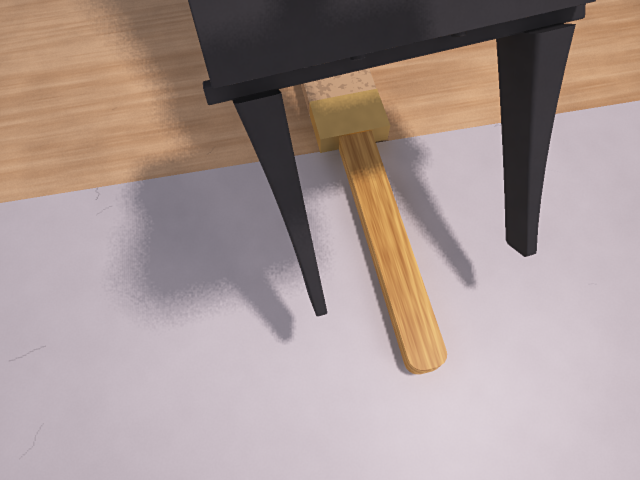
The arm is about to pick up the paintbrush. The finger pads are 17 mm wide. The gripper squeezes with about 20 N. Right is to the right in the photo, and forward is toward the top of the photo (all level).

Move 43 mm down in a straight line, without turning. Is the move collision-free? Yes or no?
No
